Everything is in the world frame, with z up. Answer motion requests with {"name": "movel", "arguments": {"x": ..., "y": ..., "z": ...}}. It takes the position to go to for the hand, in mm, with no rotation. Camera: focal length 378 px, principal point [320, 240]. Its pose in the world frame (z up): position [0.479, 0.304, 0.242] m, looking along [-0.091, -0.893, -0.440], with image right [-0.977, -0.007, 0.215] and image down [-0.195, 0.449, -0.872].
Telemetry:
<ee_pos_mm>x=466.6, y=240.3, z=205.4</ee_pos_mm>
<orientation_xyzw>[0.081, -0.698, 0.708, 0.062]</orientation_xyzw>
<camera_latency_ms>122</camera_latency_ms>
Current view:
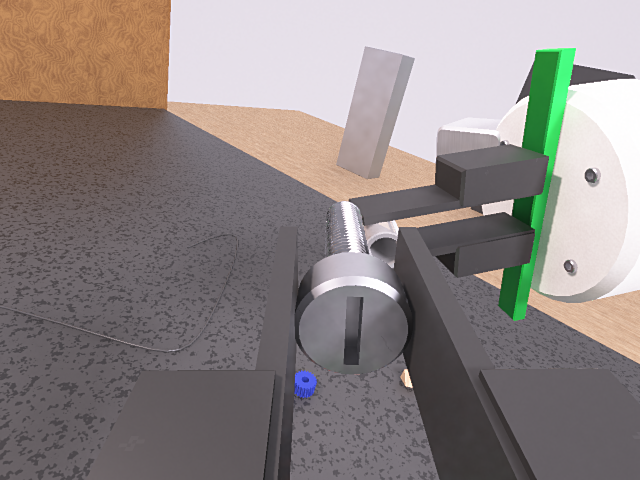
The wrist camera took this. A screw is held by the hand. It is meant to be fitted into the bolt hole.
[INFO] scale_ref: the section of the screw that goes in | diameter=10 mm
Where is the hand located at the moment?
x=466.6, y=240.3, z=205.4

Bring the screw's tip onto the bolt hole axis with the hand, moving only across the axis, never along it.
{"name": "movel", "arguments": {"x": 448.9, "y": 240.5, "z": 192.3}}
